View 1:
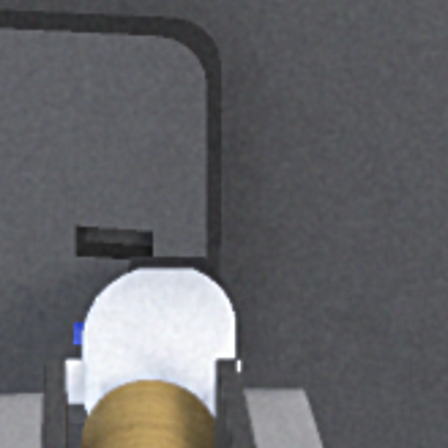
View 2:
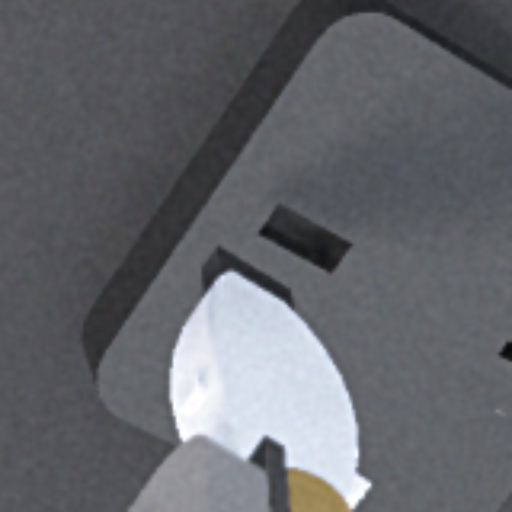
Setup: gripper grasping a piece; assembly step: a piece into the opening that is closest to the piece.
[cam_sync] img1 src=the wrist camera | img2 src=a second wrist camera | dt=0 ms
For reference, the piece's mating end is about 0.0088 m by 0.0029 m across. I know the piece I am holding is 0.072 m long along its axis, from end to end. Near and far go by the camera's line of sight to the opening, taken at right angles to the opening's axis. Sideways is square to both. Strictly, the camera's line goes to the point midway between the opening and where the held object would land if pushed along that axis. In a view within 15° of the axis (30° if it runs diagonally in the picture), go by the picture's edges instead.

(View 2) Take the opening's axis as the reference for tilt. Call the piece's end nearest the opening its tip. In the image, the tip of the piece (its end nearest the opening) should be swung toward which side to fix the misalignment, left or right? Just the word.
left
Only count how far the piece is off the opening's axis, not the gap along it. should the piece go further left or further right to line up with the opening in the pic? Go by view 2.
further right
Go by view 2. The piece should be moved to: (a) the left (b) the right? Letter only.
b
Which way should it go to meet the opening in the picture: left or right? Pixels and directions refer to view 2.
Right
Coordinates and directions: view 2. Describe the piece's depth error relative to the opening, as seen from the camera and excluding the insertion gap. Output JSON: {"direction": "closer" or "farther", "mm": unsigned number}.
{"direction": "closer", "mm": 7.5}
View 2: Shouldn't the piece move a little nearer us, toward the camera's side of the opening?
No
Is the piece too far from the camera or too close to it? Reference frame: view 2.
Too close to the camera, by 7.5 mm.
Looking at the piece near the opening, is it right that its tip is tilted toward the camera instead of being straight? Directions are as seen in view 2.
No
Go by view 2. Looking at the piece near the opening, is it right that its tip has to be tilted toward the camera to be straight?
Yes
